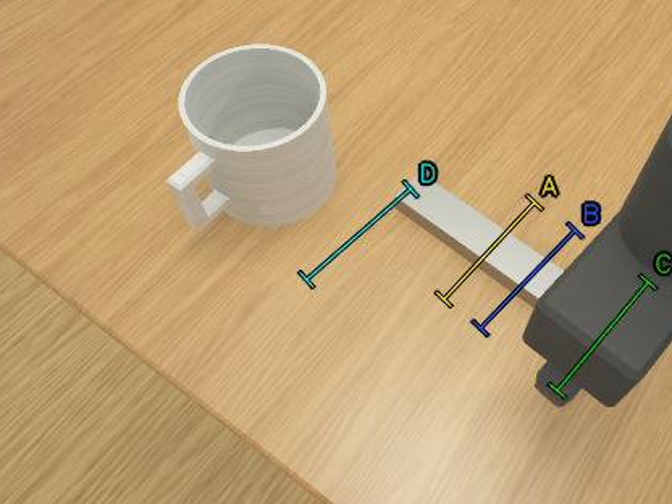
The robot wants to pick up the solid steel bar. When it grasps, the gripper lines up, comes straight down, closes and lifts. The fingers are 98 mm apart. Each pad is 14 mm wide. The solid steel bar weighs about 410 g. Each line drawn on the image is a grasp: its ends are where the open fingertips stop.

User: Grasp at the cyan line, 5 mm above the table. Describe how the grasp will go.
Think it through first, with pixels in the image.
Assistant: Open fingertips: [306, 279] and [410, 189]
Way in: a finger hits the solid steel bar at [418, 187].
Answer: A finger hits the solid steel bar on the way in.
